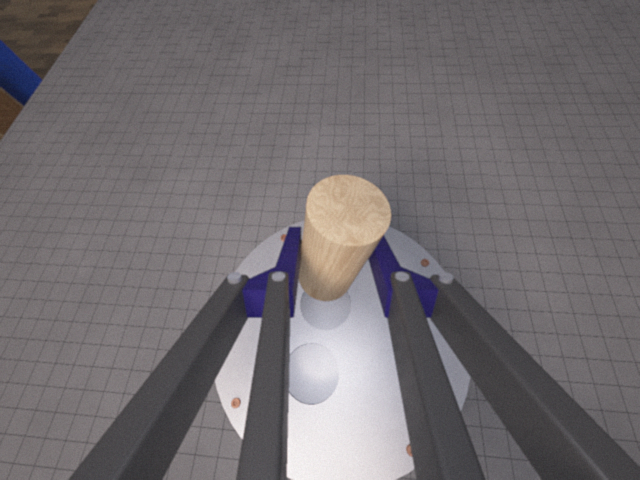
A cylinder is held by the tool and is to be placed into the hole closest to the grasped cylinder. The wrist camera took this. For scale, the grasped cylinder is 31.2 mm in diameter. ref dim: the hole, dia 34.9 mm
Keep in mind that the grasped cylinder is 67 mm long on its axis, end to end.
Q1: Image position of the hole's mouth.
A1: [325, 303]
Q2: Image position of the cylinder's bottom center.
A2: [325, 274]
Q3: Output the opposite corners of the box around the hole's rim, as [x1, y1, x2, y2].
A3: [300, 279, 351, 330]
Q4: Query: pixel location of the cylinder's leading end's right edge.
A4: [351, 276]
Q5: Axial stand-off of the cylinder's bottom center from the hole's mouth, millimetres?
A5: Unclear from nearly end-on: probably 32 to 52 mm. A look from the side would help.
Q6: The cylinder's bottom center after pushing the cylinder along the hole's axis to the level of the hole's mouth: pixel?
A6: [327, 290]
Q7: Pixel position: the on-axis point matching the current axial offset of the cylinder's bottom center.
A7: [322, 290]
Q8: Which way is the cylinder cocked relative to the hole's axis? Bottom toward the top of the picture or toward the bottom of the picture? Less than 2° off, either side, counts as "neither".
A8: down
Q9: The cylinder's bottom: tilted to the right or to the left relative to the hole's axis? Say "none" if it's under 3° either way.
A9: left
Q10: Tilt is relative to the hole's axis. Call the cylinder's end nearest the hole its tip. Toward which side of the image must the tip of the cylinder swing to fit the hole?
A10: Right
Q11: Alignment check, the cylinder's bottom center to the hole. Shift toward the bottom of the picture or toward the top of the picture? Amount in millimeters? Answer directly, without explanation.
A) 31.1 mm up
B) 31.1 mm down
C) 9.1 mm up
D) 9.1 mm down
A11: D
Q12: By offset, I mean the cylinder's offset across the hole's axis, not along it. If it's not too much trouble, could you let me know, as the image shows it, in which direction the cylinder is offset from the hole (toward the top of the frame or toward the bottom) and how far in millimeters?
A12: Toward the top of the frame, 9.1 mm
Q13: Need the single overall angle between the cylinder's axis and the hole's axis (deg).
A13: 11°
